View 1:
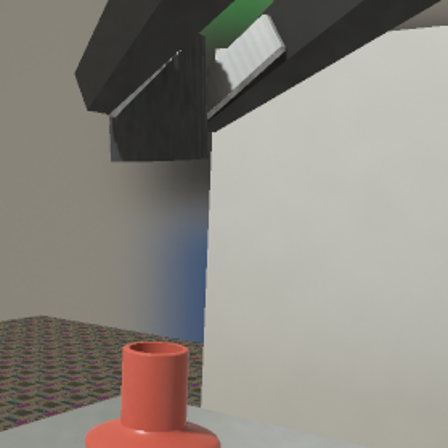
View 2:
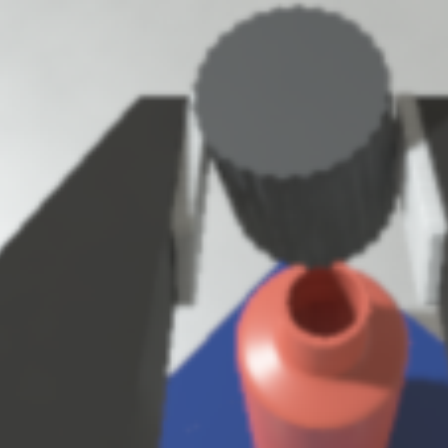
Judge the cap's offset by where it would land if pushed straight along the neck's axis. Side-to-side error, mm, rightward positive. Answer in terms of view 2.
-1.5 mm
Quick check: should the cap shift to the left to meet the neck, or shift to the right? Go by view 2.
It should shift to the right.
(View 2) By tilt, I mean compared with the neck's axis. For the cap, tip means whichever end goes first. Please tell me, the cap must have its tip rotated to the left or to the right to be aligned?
To the left.
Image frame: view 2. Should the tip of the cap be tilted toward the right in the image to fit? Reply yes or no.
no
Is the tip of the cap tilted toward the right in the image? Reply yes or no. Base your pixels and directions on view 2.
yes
